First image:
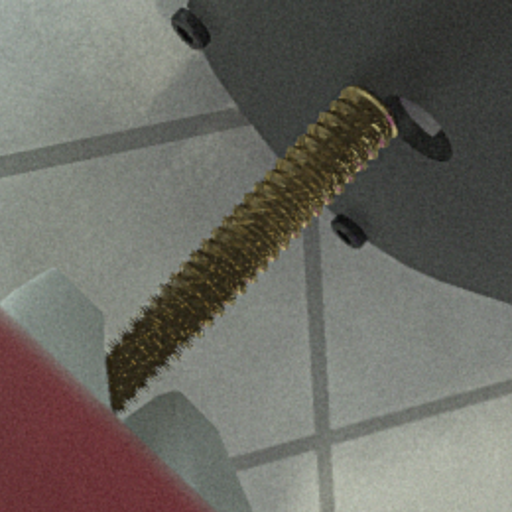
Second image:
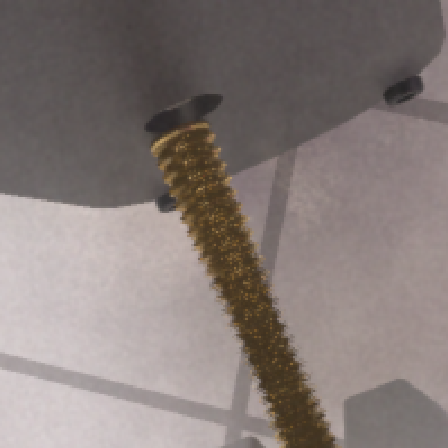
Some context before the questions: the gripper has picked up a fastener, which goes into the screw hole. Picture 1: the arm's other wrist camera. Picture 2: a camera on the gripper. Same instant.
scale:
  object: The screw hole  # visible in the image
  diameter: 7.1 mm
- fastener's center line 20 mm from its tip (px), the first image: x=203, y=287
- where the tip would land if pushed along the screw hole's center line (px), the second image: x=177, y=131
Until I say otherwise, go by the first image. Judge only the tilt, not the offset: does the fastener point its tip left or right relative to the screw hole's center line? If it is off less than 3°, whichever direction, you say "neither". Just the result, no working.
neither
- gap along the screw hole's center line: 0.2 mm
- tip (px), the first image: x=373, y=109
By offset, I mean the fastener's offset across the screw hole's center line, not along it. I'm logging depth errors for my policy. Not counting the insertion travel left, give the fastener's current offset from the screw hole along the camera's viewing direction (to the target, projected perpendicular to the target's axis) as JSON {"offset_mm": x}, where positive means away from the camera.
{"offset_mm": 2.7}
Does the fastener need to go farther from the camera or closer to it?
Closer to the camera, by 2.7 mm.
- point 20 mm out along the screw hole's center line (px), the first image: x=241, y=313
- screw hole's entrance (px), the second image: x=183, y=113
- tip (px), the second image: x=178, y=133
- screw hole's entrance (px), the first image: x=417, y=129
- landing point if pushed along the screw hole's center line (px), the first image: x=375, y=107
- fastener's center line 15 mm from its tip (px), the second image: x=245, y=293
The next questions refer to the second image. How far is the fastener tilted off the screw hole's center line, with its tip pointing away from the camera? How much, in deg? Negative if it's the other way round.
-1
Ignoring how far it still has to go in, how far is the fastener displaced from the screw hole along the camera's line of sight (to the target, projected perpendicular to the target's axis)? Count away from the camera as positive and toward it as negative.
+4.4 mm
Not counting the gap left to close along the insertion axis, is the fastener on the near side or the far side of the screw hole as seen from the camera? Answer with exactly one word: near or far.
far
